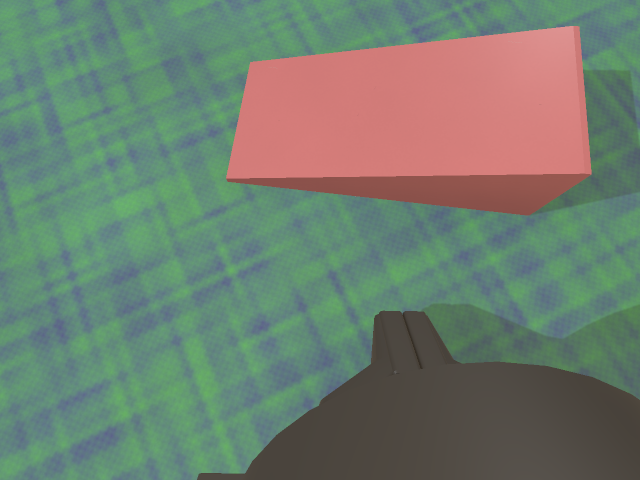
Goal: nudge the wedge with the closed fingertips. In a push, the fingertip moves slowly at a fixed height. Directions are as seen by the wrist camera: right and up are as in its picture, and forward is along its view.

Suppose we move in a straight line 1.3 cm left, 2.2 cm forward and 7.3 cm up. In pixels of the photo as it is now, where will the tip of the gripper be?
[352, 138]

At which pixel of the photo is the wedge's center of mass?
[430, 124]

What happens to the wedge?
It slides, and turns clockwise by about 30° (seen from above).

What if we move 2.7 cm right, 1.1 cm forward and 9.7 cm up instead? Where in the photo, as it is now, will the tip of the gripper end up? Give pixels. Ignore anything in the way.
[467, 64]

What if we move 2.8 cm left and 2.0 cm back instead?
[313, 364]
